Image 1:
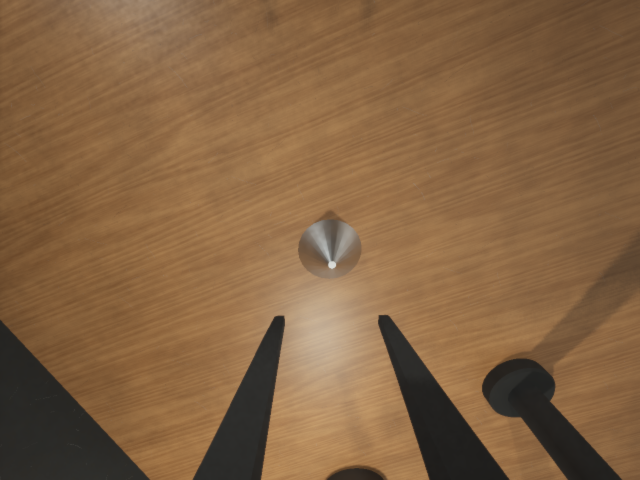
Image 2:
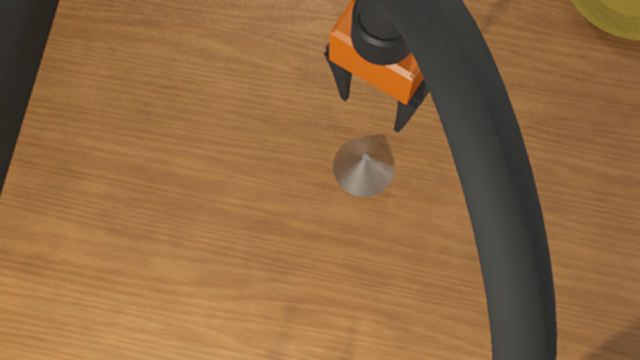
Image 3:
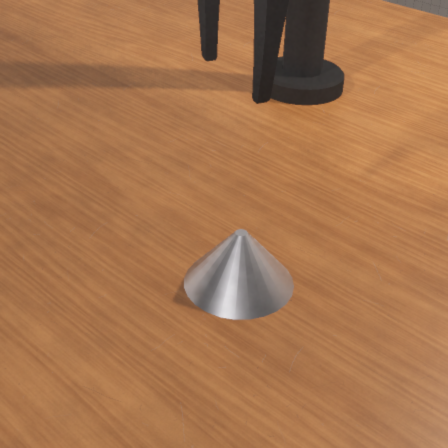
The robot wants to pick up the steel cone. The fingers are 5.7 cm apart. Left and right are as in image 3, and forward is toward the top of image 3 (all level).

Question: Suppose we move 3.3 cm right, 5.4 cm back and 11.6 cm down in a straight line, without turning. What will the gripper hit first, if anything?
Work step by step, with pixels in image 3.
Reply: Path of the gripper's tip: (233, 79) to (286, 310)
Height above the table: 15.0 cm to 3.4 cm
Nothing is in the way.
Answer: Nothing
